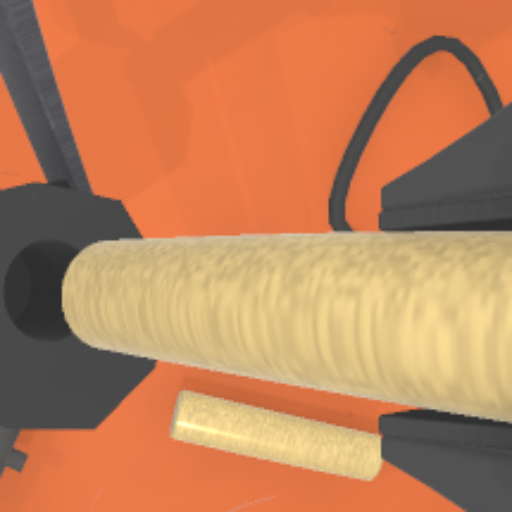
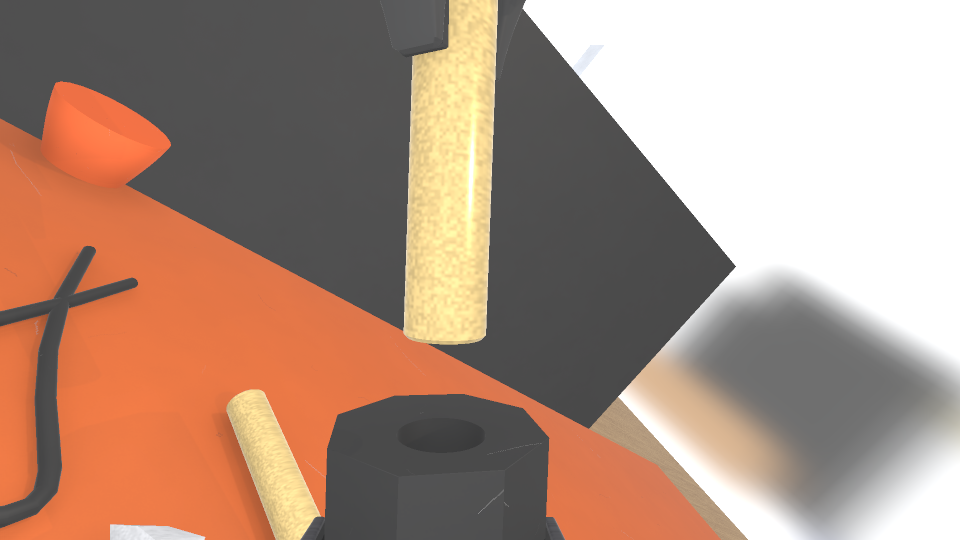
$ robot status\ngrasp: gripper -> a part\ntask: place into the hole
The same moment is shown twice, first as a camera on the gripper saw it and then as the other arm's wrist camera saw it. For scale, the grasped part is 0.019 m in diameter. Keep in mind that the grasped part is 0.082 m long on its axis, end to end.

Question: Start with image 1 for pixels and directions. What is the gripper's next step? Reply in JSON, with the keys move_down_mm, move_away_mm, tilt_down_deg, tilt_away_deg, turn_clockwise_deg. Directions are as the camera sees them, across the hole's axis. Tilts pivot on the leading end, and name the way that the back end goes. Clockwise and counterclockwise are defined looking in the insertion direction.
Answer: {"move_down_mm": 0.0, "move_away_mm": 0.0, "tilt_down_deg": 0, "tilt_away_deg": 0, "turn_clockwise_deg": 0}
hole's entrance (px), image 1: (50, 290)
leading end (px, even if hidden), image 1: (106, 294)
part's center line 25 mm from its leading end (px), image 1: (193, 301)
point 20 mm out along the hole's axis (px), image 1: (99, 294)
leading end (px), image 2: (444, 337)
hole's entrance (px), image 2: (441, 433)
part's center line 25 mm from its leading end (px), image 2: (448, 229)
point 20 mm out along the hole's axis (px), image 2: (444, 348)
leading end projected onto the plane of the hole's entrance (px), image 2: (441, 433)
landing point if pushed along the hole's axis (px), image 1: (50, 290)
